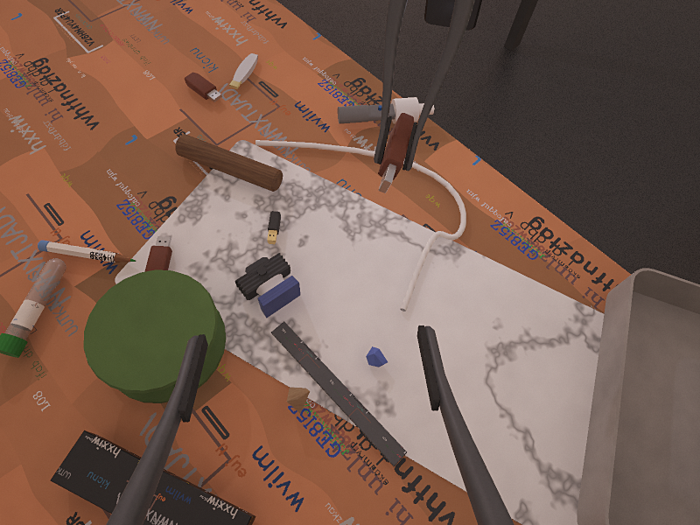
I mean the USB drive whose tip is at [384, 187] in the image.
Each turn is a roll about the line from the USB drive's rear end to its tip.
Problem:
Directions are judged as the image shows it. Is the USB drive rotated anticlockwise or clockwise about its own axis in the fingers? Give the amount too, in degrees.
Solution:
clockwise, 12.6°
